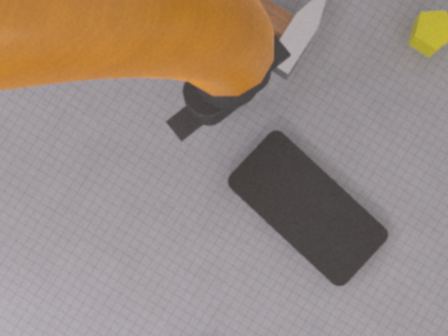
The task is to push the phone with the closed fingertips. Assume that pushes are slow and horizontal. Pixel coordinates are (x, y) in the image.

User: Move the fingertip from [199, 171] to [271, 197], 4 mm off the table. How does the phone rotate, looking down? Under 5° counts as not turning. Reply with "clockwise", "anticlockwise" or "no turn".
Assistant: no turn
